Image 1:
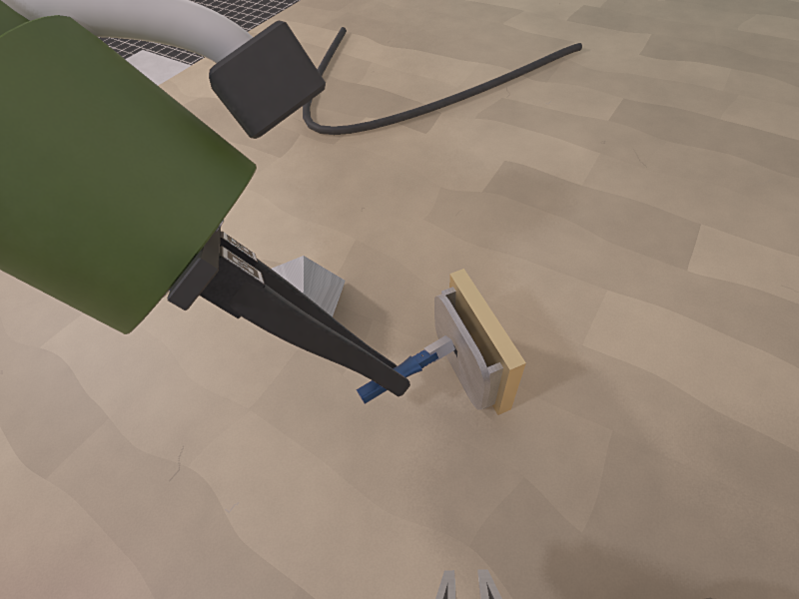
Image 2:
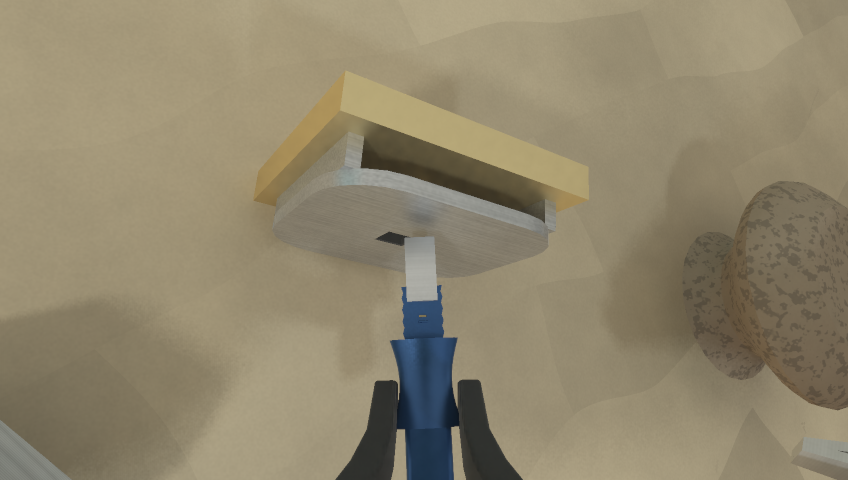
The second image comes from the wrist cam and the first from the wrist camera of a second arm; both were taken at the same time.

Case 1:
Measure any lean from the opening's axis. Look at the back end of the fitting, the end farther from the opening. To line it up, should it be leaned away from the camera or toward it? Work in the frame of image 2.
Toward it

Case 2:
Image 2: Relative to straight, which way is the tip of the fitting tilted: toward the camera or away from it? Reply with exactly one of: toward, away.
toward

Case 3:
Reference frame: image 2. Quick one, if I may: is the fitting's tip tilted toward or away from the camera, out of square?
Toward

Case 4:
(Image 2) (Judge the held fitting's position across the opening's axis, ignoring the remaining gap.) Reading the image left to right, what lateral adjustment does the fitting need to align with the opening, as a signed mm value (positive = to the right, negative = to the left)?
-4.9 mm

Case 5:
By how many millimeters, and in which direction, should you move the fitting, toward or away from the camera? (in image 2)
8.0 mm away from the camera

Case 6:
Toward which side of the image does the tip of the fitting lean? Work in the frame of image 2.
Left

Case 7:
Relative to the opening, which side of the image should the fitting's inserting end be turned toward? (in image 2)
Right

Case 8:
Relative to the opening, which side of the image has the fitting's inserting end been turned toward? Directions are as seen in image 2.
Left
